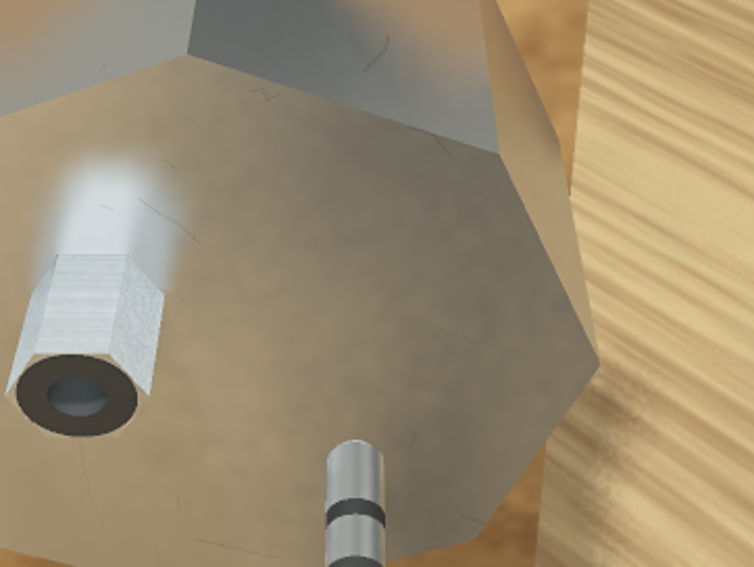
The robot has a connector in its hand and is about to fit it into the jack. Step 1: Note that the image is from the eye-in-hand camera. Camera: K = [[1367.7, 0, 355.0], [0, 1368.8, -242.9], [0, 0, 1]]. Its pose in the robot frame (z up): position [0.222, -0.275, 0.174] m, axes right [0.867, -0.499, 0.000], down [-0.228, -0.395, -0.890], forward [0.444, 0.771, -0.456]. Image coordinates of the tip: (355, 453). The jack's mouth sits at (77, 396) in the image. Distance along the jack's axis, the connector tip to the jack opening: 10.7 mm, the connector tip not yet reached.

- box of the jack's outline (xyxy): [47, 376, 106, 415]
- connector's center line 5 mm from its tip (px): (355, 529)
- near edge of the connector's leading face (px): (357, 440)
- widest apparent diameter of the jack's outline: 60 px
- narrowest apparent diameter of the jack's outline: 40 px
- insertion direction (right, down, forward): [0.00, -0.46, 0.89]
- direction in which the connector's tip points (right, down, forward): [0.00, -0.46, 0.89]
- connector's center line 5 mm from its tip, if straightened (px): (355, 529)
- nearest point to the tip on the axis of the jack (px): (47, 538)
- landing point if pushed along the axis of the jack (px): (355, 313)

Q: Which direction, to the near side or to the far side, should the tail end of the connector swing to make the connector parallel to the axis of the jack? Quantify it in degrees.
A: 0 degrees

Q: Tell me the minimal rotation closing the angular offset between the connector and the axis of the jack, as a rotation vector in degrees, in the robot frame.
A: [0, 0, 0]

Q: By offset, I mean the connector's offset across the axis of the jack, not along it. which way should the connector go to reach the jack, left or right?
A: left

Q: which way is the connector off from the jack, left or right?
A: right

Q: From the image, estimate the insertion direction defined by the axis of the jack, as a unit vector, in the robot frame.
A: [0.50, 0.87, 0.00]

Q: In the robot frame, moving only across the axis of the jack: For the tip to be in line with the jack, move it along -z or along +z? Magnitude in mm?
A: 8.5 mm -z

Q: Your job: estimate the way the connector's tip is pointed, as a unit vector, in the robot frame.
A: [0.50, 0.87, 0.00]

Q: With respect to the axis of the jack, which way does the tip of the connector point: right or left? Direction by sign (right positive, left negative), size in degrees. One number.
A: 0

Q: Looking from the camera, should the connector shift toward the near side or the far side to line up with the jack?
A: Far side

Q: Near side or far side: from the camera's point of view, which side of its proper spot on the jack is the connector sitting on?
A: Near side
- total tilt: 0 degrees
